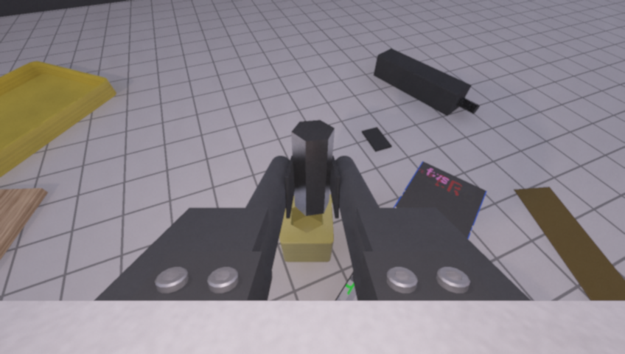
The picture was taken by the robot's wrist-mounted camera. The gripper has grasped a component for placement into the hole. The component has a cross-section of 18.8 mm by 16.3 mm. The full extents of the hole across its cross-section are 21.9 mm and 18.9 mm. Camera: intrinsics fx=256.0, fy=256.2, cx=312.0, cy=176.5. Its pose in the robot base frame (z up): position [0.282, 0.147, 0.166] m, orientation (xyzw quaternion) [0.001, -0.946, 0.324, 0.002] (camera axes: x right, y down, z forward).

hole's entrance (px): x=307, y=216
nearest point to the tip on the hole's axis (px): x=306, y=200

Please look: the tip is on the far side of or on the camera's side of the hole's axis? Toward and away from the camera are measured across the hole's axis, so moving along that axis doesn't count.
camera's side

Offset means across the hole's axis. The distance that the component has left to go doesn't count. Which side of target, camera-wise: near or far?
Near.

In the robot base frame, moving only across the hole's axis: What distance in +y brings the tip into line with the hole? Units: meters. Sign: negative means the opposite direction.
-0.0019
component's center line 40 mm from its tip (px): x=313, y=140

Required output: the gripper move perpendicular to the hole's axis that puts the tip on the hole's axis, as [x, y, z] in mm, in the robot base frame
[3.0, -1.9, 0.0]

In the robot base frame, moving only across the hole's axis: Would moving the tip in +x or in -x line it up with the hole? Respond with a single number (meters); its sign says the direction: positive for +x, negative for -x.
0.0030

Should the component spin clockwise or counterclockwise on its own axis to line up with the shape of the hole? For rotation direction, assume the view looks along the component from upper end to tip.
counterclockwise
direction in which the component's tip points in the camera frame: [-0.01, 0.76, 0.65]

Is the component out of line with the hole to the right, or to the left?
right

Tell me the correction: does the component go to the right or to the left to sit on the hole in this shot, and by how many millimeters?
To the left, 2.9 millimeters
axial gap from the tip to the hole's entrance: 0.0174 m
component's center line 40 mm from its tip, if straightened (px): x=312, y=152
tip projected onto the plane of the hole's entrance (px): x=312, y=219
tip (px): x=312, y=203

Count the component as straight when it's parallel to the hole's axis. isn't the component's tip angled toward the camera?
yes

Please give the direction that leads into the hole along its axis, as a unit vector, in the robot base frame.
[0.00, 0.00, -1.00]
